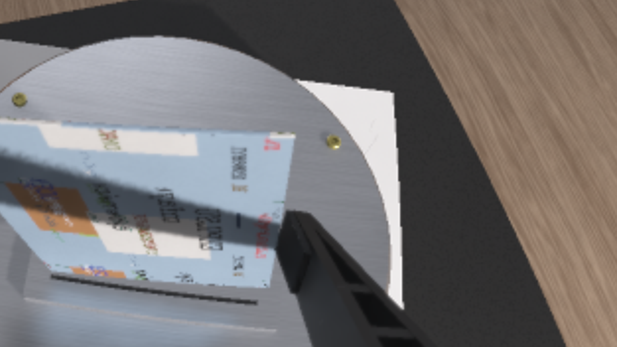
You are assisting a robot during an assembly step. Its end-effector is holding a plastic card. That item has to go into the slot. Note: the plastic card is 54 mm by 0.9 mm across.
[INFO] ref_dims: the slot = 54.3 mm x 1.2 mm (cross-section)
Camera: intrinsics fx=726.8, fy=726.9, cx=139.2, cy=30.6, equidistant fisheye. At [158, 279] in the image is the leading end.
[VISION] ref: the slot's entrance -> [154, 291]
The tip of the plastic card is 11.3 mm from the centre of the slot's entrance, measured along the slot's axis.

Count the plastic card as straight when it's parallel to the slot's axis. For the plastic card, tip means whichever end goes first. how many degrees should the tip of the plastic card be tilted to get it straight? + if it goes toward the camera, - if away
+5°
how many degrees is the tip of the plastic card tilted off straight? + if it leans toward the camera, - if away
-5°
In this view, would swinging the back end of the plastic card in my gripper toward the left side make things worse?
Yes
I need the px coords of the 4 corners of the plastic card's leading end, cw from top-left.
[57, 268], [263, 284], [263, 287], [56, 271]
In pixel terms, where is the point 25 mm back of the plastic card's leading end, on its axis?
[146, 251]
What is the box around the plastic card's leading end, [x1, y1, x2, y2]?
[56, 268, 263, 287]
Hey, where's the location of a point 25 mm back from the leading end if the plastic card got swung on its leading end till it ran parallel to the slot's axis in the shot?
[168, 246]
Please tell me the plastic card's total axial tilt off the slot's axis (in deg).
11
